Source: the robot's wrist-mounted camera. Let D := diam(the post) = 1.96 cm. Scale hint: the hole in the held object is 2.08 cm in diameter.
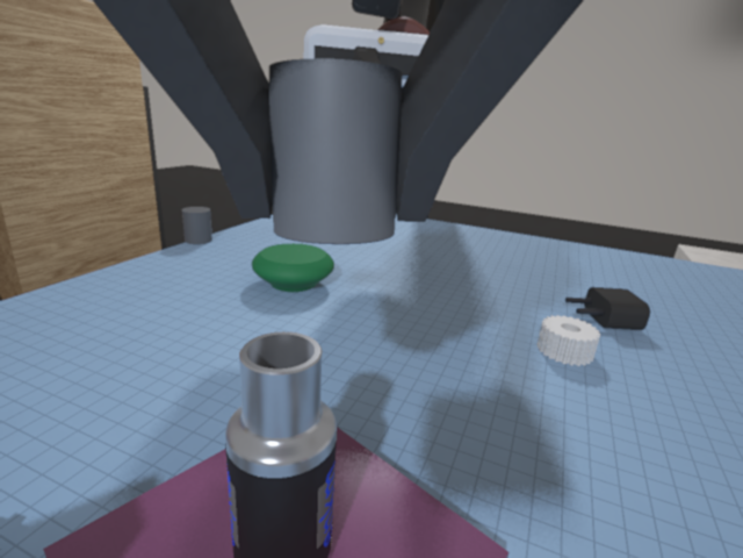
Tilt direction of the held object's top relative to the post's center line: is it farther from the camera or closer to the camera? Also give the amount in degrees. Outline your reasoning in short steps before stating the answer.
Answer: If it were straight, the held object would be seen about 74° from end-on
It's seen about 80° from end-on
Its top leans 80 - 74 = 6° farther from the camera, so its leading end points closer to the camera
Answer: 6° farther
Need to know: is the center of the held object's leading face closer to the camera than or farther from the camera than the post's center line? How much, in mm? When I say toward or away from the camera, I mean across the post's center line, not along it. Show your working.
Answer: Leading end at [334, 232], post at [281, 350]
Gap along the axis ≈ 30.6 mm
Pushed straight on, it lands at [330, 356]
Its miss has a component of 6.6 px closer to the camera
Scale that way ≈ 2.2 px/mm
Offset = 6.6 / 2.2 = 3.0 mm
Answer: 3.0 mm closer
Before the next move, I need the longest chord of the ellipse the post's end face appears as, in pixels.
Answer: 83
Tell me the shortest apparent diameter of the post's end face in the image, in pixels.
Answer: 42
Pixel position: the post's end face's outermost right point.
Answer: [322, 349]
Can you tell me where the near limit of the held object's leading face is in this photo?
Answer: [338, 244]
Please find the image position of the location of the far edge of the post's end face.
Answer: [283, 330]
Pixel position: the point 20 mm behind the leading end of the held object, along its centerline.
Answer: [335, 133]
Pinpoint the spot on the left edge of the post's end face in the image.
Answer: [239, 350]
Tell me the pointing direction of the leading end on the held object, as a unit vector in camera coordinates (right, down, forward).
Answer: [-0.03, 0.96, 0.28]
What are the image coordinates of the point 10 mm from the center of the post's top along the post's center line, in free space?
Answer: [280, 313]
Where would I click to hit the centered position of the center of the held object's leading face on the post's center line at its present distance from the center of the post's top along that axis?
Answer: [279, 227]
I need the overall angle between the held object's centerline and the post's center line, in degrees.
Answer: 5
